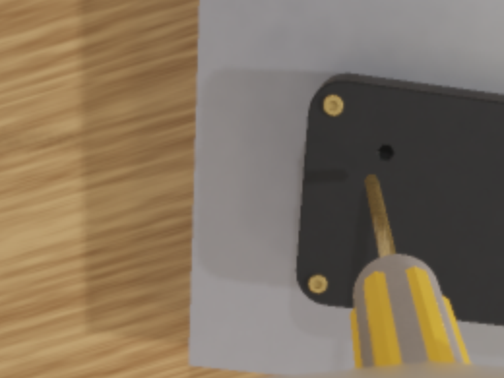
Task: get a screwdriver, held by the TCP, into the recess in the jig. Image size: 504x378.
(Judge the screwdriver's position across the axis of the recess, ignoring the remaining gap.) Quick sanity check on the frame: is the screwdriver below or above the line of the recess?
Below
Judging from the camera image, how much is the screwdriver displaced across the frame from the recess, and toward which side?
3.2 mm toward the left
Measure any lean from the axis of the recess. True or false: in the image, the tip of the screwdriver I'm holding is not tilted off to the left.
False
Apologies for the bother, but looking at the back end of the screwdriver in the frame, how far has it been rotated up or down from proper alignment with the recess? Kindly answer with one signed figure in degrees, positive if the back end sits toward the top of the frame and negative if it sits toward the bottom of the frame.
-5°
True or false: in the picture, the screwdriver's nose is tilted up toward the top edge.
True
